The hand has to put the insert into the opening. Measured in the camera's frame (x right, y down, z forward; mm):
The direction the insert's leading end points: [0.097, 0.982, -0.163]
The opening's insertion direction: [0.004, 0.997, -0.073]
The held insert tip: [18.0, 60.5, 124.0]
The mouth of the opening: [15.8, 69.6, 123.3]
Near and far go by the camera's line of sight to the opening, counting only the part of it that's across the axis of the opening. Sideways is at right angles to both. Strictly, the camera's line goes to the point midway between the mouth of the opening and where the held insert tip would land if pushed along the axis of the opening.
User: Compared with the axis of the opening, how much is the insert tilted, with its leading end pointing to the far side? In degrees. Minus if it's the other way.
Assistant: -5
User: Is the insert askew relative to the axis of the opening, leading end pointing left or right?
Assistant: right
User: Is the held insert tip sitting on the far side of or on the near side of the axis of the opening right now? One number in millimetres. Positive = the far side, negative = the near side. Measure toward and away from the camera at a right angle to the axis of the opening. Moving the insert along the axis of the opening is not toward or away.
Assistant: 0
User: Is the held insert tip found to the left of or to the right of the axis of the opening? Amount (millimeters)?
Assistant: 2 mm right
